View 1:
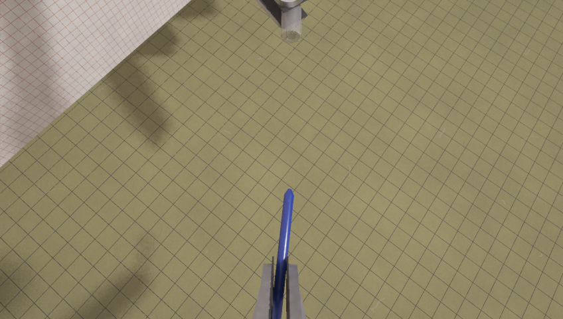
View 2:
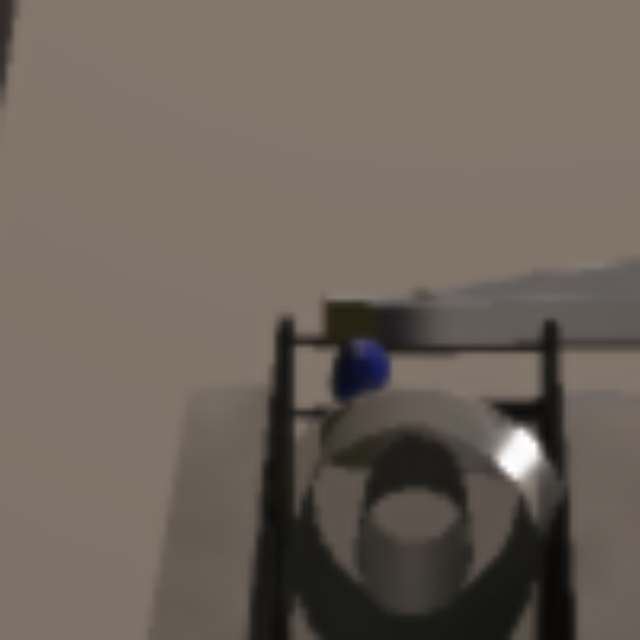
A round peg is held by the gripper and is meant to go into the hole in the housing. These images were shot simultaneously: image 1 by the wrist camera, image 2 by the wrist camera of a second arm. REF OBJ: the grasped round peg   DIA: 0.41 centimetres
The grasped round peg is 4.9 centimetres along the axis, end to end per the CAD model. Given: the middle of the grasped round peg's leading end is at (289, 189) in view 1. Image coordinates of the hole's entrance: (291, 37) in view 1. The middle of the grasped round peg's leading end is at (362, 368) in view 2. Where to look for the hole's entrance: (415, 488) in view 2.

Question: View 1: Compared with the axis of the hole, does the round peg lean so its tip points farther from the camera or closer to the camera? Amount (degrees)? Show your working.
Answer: If it were straight, the round peg would be seen about 81° from end-on
It's seen about 83° from end-on
Its tail end leans 83 - 81 = 2° farther from the camera, so its tip points closer to the camera
Answer: closer, 2°

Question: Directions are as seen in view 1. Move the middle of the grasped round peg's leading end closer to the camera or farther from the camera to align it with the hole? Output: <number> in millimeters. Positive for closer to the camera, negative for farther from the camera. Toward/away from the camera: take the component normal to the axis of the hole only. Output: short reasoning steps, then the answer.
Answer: Tip at (289, 189), hole at (291, 37)
Gap along the axis ≈ 69.2 mm
Pushed straight in, it lands at (291, 42)
Its miss has a component of 5.5 px farther from the camera
Scale that way ≈ 1.42 px/mm
Offset = 5.5 / 1.42 = 3.9 mm
Answer: 3.9

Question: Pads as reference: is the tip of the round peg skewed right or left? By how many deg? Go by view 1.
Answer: right, 5°

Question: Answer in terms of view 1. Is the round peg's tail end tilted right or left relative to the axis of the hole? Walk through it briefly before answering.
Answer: Tip at (289, 189)
30 mm back along its center line: (281, 266)
If it were straight, that would be at (288, 267)
The difference has a component of 7.5 px left
At about 2.61 px/mm, that's 7.5 / 2.61 = 2.9 mm
Its tail end leans asin(2.9 / 30) = 6° that way, so its tip points right
Answer: left

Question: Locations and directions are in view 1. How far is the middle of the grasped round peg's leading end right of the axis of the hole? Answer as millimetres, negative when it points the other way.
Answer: 0.1
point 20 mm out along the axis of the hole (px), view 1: (290, 76)
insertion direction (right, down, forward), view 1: [0.02, -0.97, 0.26]
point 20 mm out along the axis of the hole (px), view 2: (416, 443)
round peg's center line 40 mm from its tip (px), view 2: (355, 382)
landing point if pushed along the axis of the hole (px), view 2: (328, 481)

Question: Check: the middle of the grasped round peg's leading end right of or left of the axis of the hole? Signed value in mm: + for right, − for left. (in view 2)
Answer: -3.9

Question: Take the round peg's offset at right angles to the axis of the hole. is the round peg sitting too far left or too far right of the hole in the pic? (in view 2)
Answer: too far left

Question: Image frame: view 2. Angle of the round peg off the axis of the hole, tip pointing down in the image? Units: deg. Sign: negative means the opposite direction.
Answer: -5

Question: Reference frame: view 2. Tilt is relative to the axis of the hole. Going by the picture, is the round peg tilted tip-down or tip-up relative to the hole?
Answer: tip-up
